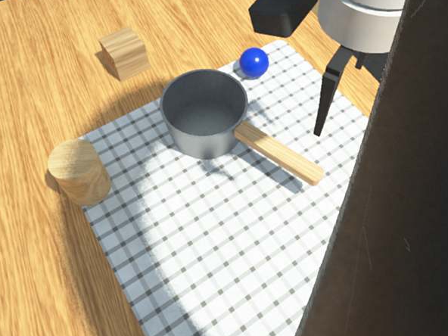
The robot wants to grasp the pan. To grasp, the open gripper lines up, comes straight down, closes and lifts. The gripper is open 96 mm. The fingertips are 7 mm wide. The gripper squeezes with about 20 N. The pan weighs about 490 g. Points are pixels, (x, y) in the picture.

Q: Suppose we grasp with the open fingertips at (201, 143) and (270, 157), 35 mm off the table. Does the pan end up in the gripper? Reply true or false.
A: false
